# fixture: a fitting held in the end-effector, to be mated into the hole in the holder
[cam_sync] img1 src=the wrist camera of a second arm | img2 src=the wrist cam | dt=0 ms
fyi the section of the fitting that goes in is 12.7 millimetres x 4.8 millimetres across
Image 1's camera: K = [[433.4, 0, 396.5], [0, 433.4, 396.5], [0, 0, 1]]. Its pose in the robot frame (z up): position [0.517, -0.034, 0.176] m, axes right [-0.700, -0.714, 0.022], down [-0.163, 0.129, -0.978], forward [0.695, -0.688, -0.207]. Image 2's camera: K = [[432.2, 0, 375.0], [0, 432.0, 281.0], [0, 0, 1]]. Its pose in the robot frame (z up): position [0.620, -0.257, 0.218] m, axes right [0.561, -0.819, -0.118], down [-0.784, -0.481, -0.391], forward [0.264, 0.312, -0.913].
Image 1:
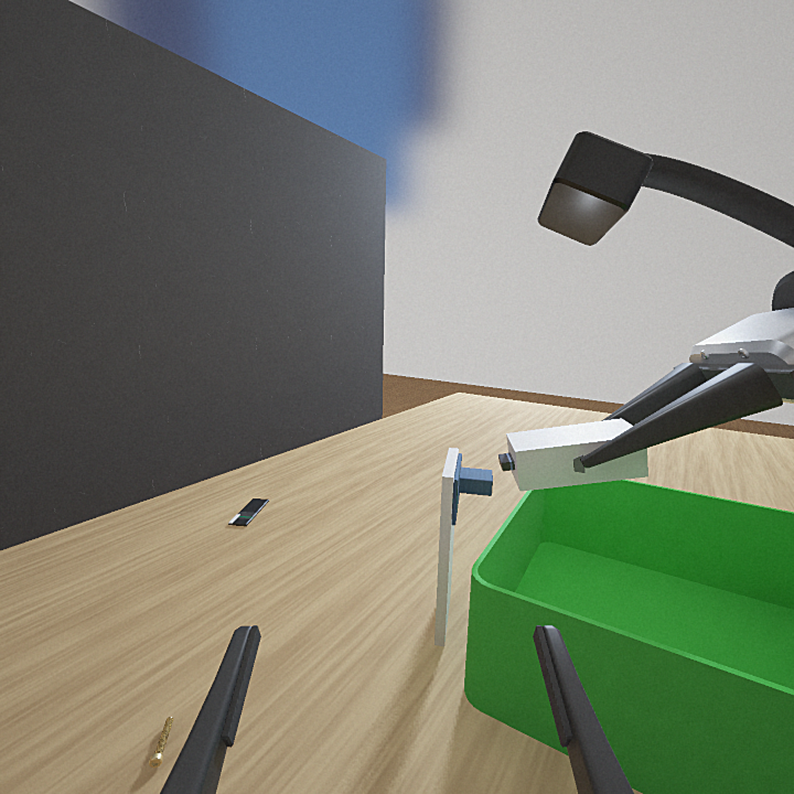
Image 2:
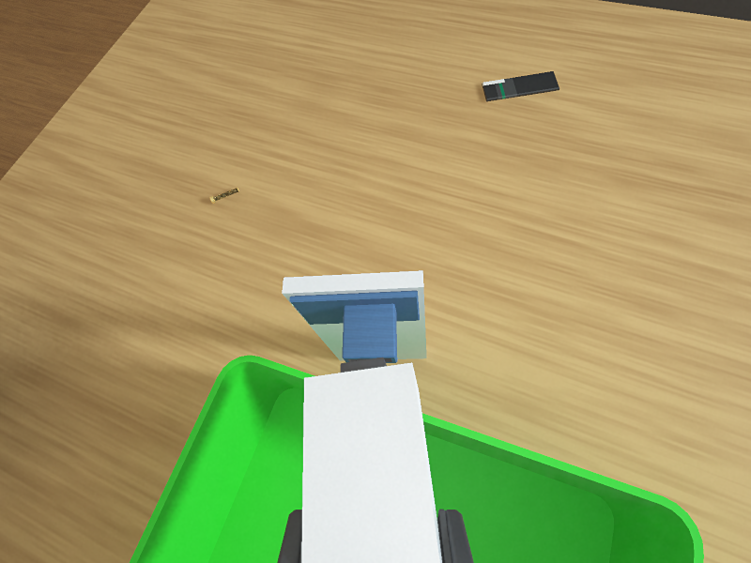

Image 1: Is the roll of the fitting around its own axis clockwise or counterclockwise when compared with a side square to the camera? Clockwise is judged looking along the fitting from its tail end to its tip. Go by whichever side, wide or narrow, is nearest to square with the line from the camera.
Counterclockwise
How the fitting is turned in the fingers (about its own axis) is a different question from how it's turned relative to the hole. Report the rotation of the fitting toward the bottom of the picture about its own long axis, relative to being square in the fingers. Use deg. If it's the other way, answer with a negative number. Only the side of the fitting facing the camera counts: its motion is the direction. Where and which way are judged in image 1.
9
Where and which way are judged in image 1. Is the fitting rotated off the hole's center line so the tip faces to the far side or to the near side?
Near side
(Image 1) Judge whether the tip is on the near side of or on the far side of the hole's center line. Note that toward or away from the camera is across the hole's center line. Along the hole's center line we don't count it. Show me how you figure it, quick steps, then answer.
Image 1: tip at (500, 462), hole at (492, 482)
Image 2: tip at (363, 363), hole at (370, 360)
Let g be the gap along the axis, d the offset away from image 1's camera, and s the offset downward in image 1
s ≈ -11.0 mm
In image 1 it looks 3.6 mm out along the axis: 1.0 g - 0.04 d = 3.6
In image 2 it looks -1.9 mm across the axis (right is positive): 0.97 d - 0.23 s = -1.9
Solving: g = 3.4 mm, d = -4.6 mm
Answer: Near side
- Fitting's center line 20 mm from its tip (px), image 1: (538, 457)
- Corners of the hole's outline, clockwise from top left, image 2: (347, 359), (390, 358), (392, 362), (350, 363)
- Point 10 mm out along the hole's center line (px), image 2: (370, 393)
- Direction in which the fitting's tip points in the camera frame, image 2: [-0.08, -0.82, 0.57]
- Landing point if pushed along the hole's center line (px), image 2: (363, 351)
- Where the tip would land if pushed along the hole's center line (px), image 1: (493, 462)
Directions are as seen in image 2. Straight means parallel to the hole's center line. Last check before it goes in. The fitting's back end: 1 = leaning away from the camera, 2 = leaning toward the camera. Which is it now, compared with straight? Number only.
2
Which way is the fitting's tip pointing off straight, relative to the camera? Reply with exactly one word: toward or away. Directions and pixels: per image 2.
away
